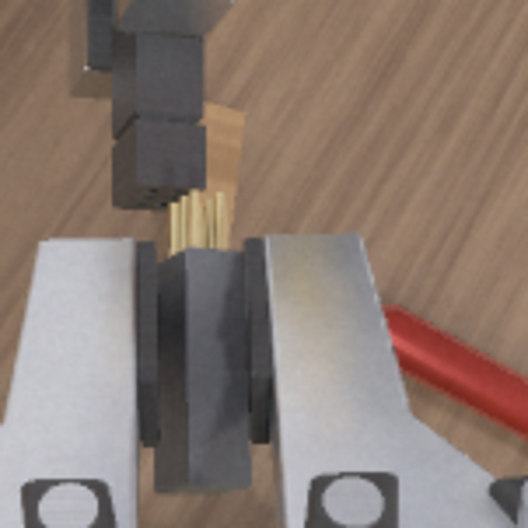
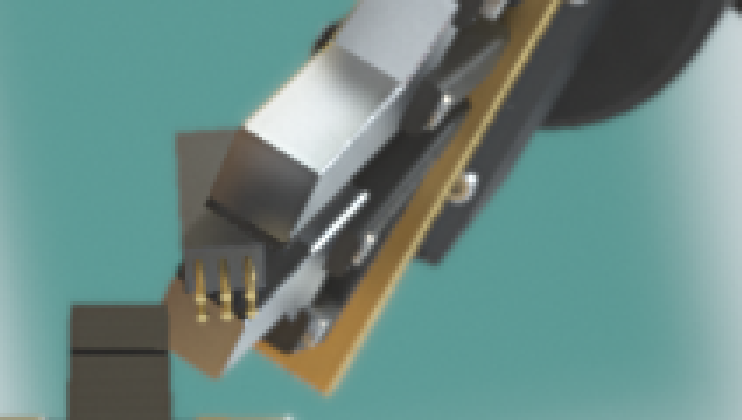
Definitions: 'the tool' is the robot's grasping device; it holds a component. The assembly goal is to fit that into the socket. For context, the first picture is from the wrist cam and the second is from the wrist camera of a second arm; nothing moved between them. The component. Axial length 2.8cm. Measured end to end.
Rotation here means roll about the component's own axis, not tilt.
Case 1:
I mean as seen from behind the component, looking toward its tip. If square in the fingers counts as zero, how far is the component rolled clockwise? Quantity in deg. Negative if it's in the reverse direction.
23

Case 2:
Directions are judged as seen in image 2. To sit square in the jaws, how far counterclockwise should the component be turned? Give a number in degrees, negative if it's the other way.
-23

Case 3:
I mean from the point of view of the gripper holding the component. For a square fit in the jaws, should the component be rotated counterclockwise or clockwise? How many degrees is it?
23° counterclockwise

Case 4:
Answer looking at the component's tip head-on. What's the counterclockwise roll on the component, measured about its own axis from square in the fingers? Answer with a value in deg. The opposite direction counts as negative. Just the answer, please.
23
